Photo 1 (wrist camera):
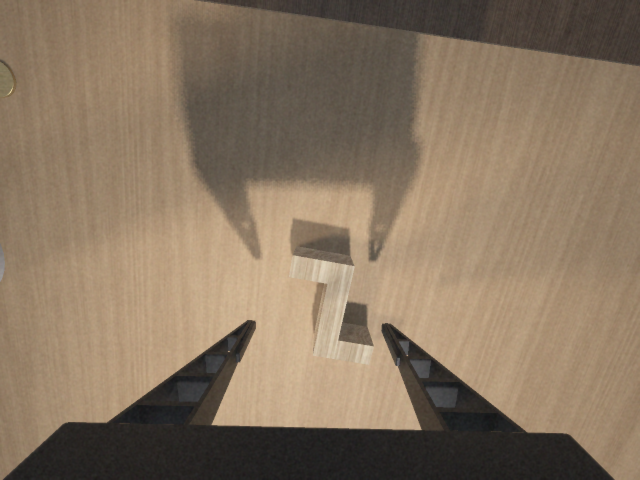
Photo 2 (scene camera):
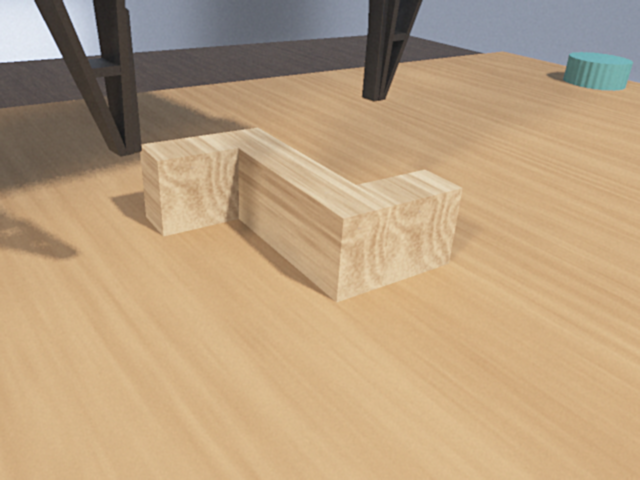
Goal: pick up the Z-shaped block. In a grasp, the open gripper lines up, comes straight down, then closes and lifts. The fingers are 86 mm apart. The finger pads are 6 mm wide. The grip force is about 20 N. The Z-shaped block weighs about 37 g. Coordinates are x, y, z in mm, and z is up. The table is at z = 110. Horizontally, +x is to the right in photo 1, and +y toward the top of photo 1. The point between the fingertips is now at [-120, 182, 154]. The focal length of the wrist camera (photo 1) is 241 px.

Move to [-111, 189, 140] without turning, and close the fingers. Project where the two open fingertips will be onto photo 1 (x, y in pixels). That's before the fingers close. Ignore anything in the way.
[273, 305] and [390, 308]

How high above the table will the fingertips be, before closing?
30 mm

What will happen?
The fingers miss it, and close on air.

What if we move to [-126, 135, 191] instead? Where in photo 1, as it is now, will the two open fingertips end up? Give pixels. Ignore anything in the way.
[234, 432] and [383, 436]

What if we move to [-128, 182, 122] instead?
[257, 302] and [362, 304]
